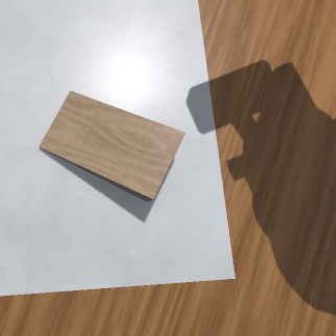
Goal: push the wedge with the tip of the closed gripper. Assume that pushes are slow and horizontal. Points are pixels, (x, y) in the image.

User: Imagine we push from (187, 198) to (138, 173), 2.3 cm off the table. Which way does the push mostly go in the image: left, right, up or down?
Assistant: left

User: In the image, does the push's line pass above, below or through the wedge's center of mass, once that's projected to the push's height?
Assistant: Below it

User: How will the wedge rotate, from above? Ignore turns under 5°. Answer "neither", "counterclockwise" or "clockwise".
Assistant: clockwise
